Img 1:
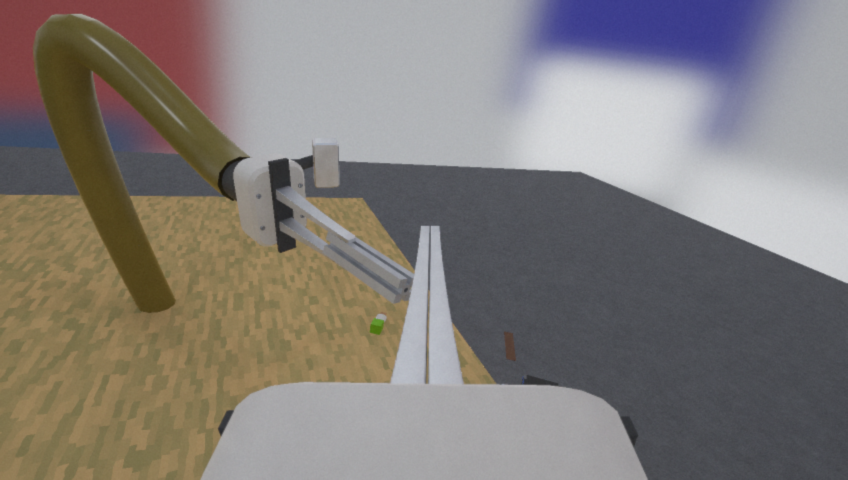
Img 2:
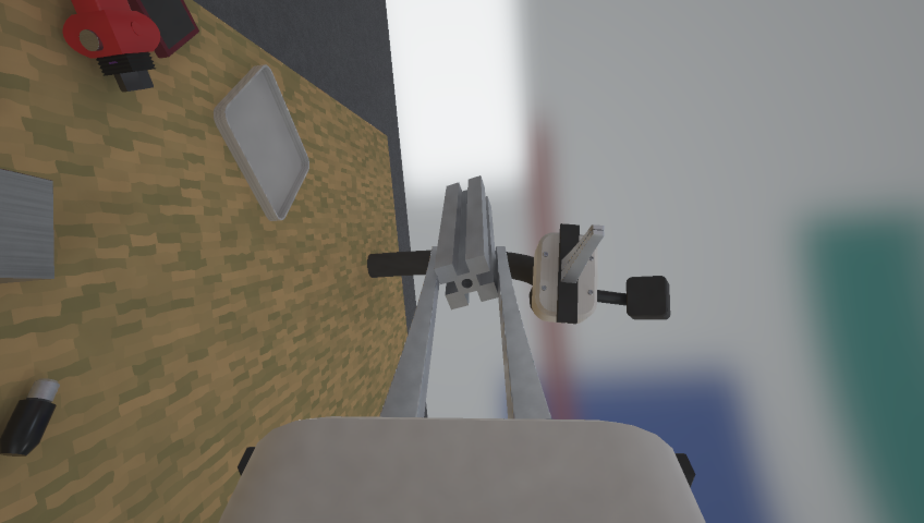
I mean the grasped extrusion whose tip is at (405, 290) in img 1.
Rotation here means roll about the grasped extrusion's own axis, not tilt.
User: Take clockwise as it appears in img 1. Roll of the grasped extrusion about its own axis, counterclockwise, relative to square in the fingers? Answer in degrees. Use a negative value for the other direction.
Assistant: -18
